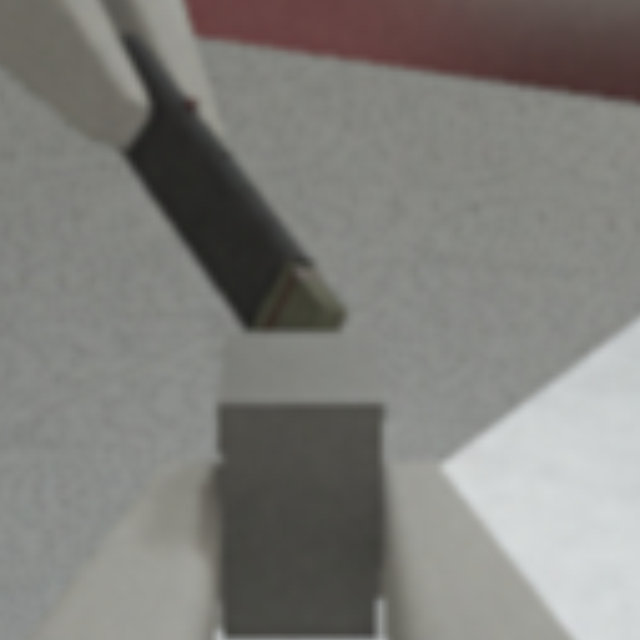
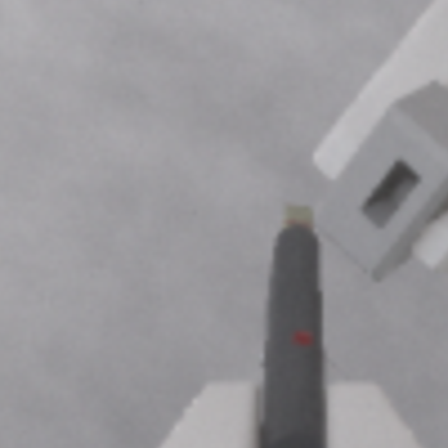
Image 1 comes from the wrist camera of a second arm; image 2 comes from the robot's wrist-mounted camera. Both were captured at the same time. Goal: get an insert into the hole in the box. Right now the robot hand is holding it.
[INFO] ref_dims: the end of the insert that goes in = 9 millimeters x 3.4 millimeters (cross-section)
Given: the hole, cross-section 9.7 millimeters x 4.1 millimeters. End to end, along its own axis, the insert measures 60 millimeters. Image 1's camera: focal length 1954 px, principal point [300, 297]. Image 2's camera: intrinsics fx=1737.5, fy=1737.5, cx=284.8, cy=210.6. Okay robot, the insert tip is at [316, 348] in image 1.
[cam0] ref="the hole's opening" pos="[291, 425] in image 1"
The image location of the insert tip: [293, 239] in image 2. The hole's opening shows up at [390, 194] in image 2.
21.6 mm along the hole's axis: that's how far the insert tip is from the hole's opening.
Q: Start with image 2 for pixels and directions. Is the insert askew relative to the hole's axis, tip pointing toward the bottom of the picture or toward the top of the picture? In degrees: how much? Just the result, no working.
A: Up, 3°

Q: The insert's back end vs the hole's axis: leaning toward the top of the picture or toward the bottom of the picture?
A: Down

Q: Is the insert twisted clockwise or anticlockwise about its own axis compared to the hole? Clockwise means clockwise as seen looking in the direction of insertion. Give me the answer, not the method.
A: Anticlockwise

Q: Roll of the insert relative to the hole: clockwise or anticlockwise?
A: Anticlockwise

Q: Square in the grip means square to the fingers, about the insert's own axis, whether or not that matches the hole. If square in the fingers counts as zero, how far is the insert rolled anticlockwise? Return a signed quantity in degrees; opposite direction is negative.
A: -8

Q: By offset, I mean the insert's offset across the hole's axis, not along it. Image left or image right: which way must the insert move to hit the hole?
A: Image right

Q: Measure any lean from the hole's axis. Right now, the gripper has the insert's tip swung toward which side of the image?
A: Left

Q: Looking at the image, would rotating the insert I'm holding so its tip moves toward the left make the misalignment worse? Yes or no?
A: Yes
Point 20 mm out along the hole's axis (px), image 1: [292, 337]
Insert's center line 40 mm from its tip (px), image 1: [173, 153]
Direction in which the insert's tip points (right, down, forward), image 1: [0.40, 0.53, -0.75]
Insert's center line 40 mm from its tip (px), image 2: [292, 388]
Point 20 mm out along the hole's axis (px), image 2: [321, 238]
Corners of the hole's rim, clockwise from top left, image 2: [398, 157], [422, 178], [381, 231], [358, 210]
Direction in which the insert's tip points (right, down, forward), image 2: [0.01, -0.35, 0.94]
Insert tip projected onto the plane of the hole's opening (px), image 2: [369, 192]
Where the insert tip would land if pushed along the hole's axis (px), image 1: [317, 443]

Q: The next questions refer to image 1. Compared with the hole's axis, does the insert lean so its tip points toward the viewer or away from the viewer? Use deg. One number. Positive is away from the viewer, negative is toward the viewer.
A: 14
